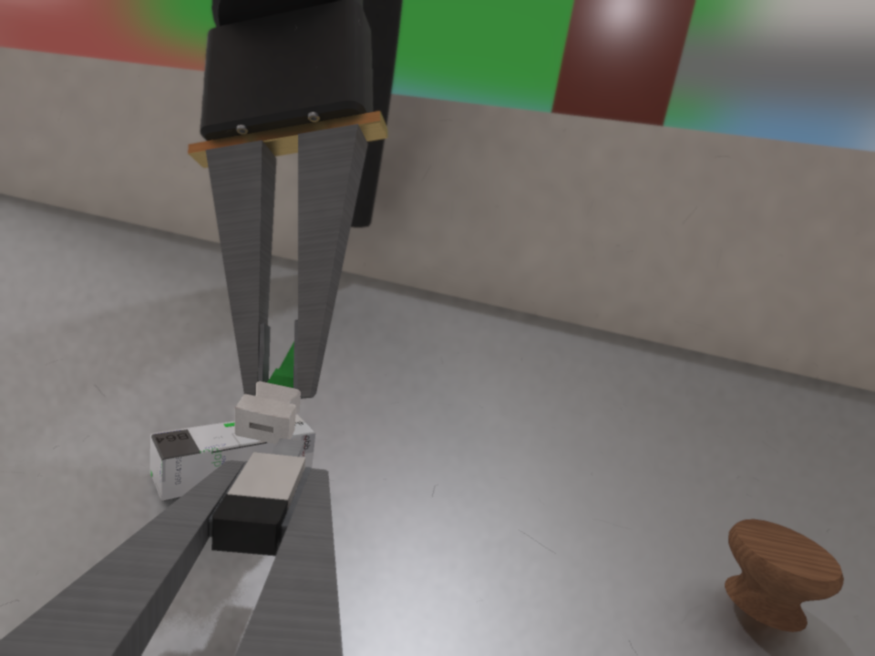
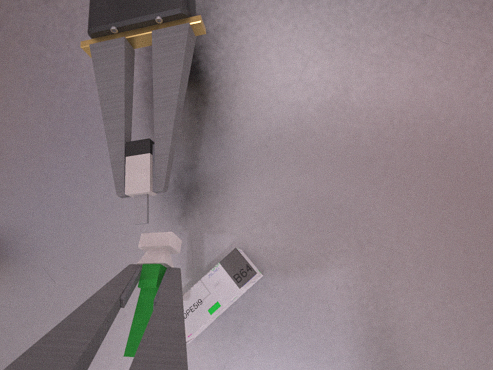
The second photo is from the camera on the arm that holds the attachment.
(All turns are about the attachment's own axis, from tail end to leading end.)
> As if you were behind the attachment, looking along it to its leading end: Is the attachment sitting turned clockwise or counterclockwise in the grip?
Counterclockwise

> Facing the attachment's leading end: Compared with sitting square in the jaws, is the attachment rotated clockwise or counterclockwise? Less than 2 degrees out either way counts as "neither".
Clockwise

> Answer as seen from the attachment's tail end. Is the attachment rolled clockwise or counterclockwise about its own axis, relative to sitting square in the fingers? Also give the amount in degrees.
21 degrees counterclockwise

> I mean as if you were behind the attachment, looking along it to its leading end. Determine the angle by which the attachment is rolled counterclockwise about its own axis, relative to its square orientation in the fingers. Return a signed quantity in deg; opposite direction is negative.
21

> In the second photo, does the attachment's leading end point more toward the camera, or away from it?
Away
